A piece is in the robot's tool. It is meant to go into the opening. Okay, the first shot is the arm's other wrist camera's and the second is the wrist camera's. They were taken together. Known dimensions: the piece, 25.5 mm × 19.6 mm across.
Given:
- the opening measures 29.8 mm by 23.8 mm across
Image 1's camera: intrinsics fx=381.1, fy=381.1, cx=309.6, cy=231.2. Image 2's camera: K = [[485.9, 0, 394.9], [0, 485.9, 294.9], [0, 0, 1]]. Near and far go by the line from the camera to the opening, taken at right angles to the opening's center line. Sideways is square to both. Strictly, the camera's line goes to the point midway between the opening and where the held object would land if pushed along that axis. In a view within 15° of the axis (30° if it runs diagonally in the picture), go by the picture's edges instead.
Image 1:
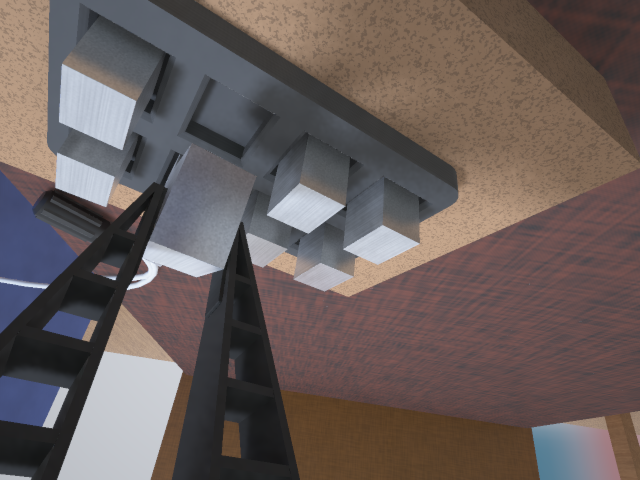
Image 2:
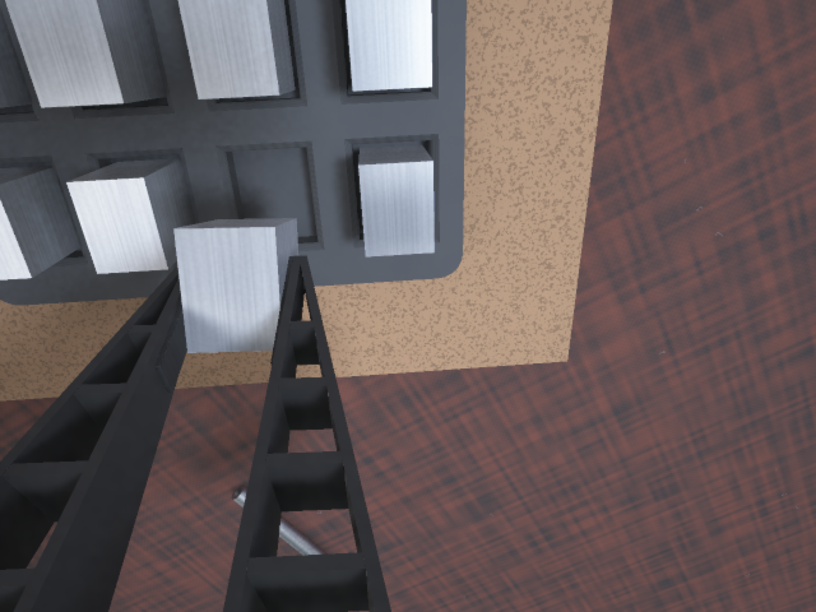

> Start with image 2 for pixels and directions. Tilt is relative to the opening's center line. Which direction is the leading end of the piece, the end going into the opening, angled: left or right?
right
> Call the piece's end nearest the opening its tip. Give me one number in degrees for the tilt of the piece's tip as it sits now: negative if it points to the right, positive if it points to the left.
-7°
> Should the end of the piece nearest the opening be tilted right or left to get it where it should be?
left
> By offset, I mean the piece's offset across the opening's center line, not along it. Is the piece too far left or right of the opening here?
right
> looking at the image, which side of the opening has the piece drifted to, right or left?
right
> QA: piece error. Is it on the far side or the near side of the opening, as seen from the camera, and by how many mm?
Far side, 8 mm
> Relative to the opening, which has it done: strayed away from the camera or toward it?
away
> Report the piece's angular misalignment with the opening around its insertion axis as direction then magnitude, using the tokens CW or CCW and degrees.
CW 3
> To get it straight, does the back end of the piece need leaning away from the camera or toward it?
Away from the camera
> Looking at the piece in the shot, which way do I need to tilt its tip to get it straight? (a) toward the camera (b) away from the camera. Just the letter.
a
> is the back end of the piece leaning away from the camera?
no
